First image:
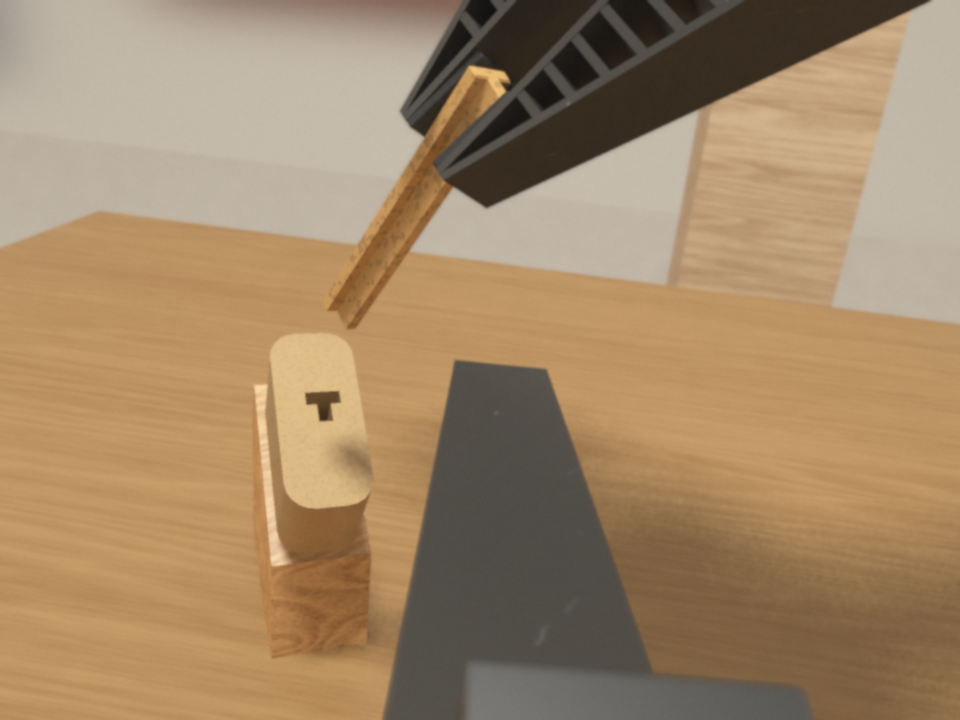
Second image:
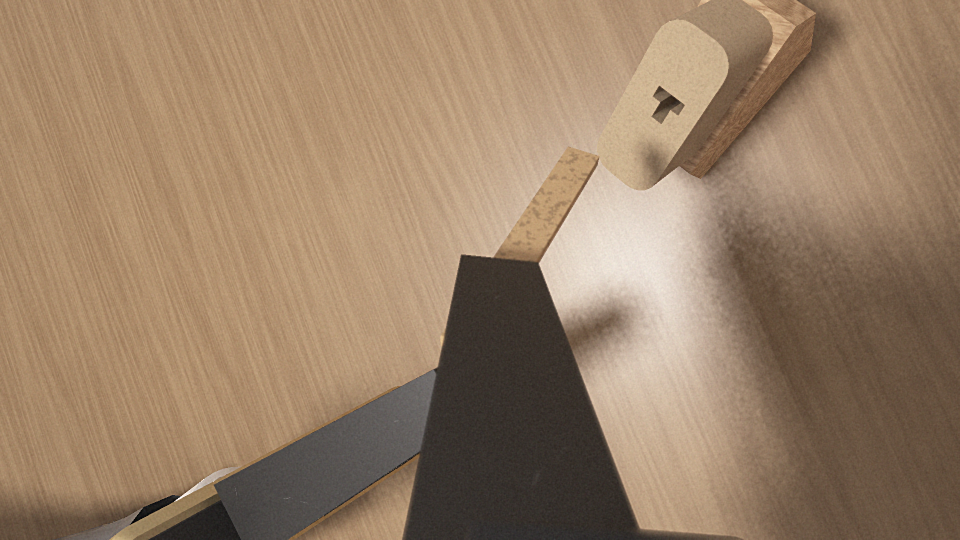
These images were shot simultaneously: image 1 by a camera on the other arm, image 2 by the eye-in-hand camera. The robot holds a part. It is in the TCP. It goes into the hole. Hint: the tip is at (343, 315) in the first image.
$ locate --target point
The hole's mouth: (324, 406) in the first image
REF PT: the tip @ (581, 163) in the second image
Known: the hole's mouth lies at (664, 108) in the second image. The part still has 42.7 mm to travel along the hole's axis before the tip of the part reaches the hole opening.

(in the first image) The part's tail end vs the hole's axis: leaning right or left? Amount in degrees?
right, 15 degrees
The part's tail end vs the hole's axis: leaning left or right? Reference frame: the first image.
right
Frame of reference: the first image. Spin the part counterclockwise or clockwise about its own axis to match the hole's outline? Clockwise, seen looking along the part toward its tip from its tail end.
clockwise
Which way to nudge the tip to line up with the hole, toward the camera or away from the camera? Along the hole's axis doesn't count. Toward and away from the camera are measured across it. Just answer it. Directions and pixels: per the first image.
away
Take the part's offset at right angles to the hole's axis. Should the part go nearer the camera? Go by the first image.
No
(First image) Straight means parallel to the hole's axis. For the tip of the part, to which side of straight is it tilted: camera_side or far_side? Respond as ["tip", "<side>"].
["tip", "camera_side"]
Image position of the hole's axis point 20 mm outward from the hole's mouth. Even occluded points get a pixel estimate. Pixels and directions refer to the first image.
(332, 365)
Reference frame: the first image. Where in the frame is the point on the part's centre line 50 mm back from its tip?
(442, 166)
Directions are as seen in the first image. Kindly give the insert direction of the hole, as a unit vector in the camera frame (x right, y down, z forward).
[-0.25, 0.57, 0.79]
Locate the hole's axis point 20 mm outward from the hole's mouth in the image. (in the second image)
(628, 131)
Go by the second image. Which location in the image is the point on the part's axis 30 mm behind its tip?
(538, 232)
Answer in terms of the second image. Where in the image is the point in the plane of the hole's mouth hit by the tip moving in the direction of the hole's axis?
(662, 110)
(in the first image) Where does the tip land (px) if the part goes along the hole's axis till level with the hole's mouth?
(324, 409)
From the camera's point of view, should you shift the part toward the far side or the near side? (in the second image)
The near side
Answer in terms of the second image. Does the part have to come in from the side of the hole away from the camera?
Yes
